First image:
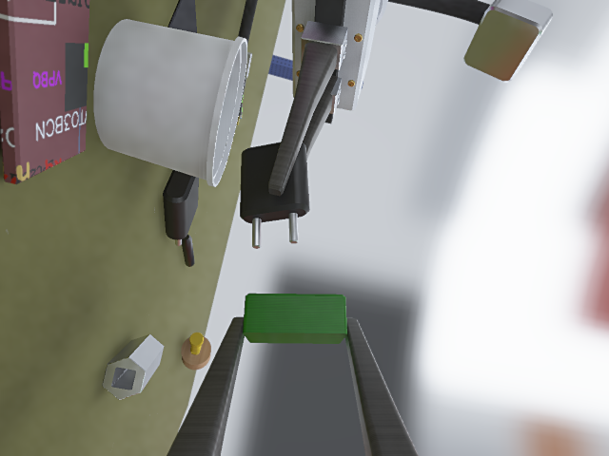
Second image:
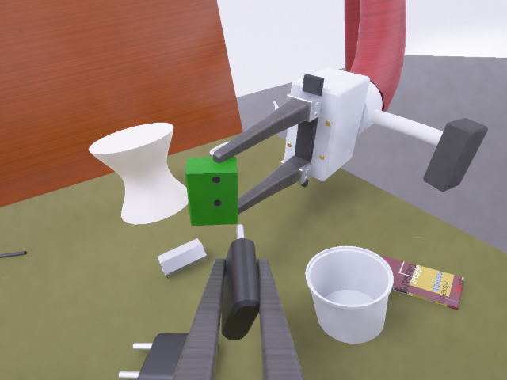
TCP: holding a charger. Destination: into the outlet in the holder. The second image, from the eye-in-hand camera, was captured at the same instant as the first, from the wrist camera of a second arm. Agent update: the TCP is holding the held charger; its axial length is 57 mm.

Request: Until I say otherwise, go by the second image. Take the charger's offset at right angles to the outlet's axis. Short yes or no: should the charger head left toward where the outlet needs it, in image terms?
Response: Yes
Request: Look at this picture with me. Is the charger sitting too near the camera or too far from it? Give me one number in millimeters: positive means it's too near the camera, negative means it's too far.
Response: -17.6 mm
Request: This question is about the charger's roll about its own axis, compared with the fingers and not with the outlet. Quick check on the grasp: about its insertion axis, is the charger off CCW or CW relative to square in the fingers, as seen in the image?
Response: CW
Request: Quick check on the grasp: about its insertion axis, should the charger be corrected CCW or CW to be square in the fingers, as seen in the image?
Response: CCW
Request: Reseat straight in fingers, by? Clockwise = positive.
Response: -14°
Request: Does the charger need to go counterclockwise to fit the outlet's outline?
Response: Yes
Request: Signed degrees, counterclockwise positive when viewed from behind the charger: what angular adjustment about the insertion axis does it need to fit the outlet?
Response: +14
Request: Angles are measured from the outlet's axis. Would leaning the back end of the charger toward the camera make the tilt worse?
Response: No
